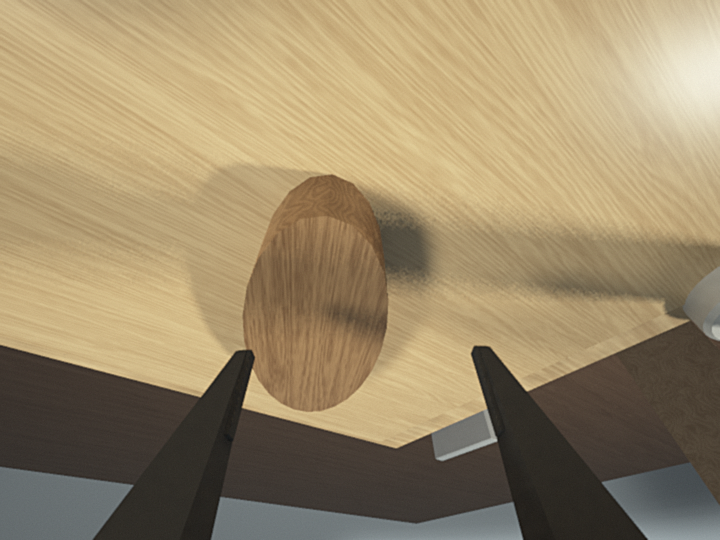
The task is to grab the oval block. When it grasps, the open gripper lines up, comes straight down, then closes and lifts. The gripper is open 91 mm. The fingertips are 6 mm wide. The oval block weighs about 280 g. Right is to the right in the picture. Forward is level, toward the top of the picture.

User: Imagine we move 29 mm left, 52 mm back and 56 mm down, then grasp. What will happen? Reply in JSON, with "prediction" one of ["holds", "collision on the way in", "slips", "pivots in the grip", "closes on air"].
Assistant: {"prediction": "holds"}

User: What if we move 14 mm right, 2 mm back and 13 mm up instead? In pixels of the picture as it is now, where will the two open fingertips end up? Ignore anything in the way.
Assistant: [282, 383] and [513, 379]

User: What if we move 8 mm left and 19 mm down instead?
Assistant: [245, 317] and [442, 314]

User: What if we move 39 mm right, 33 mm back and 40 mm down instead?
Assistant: [349, 323] and [506, 320]

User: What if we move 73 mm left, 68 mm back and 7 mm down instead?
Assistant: [156, 408] and [313, 406]
